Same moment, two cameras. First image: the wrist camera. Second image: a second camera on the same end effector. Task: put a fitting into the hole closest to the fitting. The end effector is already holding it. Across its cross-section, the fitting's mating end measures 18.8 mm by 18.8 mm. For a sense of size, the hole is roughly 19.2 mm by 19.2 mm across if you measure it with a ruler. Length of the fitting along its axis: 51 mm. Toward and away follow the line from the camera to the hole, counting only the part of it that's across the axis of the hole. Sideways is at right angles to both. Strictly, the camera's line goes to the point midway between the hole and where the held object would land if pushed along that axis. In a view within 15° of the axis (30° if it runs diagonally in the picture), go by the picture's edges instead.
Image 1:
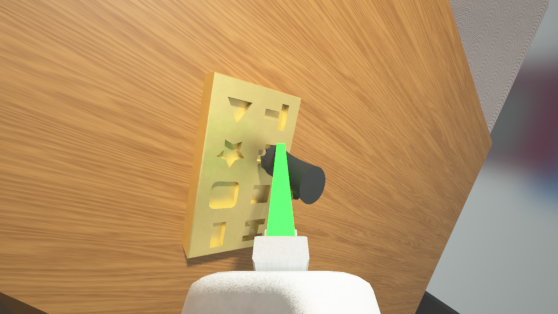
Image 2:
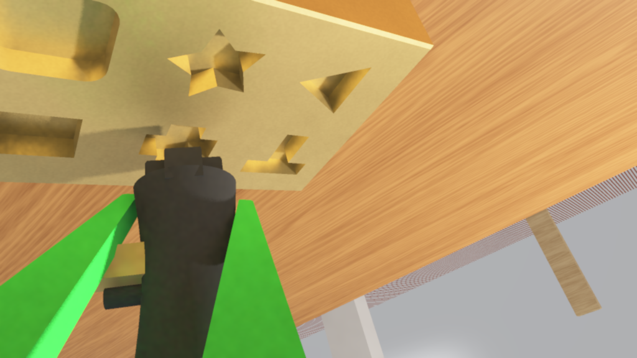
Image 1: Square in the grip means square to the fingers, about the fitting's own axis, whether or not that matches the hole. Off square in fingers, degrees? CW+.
+4°
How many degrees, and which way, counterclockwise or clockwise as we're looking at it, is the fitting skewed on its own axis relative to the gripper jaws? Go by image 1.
4 degrees clockwise
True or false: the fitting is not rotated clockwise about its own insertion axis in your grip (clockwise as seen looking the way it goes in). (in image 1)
False
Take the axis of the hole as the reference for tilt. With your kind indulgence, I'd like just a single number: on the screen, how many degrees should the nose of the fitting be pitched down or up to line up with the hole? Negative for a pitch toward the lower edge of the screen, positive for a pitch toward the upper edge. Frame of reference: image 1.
-5°
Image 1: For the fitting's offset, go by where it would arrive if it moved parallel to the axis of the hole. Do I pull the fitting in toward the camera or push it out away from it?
Push it out away from the camera, 2.1 mm.
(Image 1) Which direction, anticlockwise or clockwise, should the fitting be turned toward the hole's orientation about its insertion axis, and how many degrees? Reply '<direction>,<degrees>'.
clockwise,20
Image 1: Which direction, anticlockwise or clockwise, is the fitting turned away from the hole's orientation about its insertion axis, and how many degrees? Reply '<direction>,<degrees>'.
anticlockwise,20
